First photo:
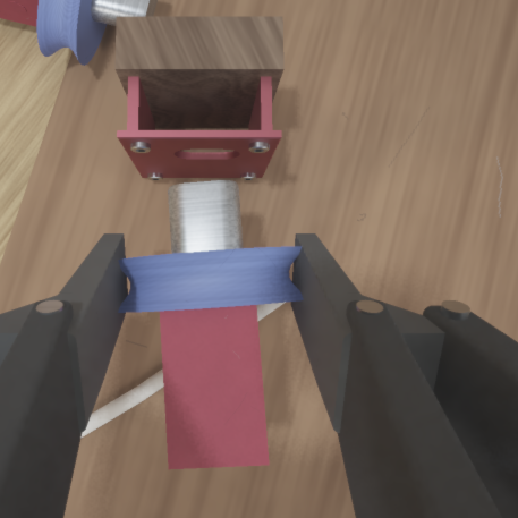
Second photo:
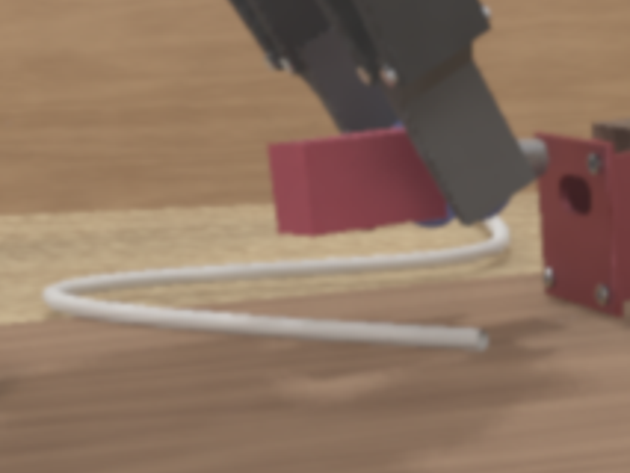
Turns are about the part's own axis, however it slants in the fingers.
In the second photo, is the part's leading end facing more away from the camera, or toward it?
away
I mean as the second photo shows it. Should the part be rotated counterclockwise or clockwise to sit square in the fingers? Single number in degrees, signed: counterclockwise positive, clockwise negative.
-4
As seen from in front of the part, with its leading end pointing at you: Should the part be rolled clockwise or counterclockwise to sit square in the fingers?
counterclockwise
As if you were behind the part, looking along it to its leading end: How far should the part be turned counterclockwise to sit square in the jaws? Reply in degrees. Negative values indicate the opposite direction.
-4
